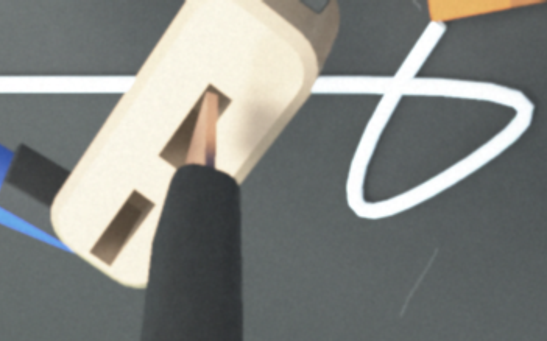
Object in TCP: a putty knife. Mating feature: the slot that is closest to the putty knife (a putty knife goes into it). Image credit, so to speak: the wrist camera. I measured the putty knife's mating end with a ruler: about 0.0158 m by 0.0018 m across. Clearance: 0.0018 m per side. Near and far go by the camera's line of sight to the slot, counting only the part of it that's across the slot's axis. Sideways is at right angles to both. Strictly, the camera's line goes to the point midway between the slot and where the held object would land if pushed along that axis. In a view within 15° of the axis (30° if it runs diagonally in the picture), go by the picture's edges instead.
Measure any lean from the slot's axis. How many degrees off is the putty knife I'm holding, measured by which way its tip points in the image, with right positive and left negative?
-9°

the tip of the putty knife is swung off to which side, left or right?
left

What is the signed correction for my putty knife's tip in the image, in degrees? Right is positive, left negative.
9°

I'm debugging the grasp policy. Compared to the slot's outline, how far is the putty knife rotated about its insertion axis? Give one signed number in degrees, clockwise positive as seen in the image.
-17°

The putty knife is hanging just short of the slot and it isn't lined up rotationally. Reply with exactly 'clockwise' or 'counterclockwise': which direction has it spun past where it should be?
counterclockwise

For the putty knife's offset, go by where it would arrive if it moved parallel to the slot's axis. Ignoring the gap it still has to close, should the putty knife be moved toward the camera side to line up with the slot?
No

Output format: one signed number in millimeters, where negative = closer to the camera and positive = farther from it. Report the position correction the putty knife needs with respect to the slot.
8.7

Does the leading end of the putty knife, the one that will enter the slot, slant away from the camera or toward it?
away

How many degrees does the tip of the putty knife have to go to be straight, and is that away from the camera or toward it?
10°, toward the camera
